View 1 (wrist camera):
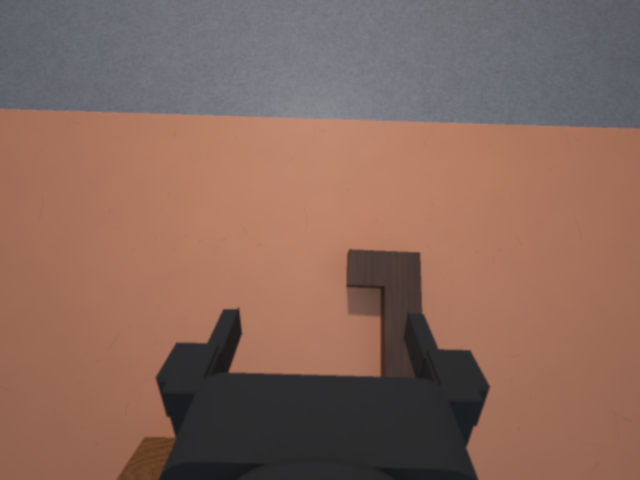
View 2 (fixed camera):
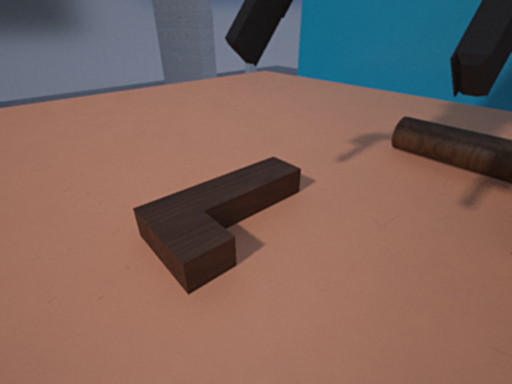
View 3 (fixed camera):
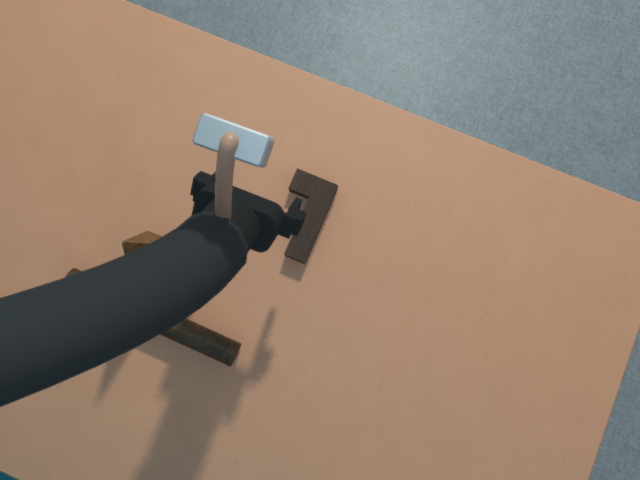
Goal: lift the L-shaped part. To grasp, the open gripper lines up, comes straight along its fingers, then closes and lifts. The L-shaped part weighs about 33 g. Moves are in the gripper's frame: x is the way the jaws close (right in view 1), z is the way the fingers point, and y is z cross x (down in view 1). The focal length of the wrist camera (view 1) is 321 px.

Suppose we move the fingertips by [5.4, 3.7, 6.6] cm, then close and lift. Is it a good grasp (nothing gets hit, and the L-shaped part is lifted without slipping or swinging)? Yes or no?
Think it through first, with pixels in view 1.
Open fingertips: [344, 303] and [455, 306]
Their height above the table: 1.2 cm
Way in: clear.
The fingers overlap it by 1.4 cm from their tips.
Width at the pads: 2.5 cm
Once gripped, the pads press on it head-on.
Weight: about 33 g
Center of mass: [393, 310]
The pads can hold that.
Answer: Yes

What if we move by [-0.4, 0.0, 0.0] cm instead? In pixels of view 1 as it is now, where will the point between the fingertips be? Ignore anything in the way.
[313, 322]

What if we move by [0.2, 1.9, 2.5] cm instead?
[326, 320]
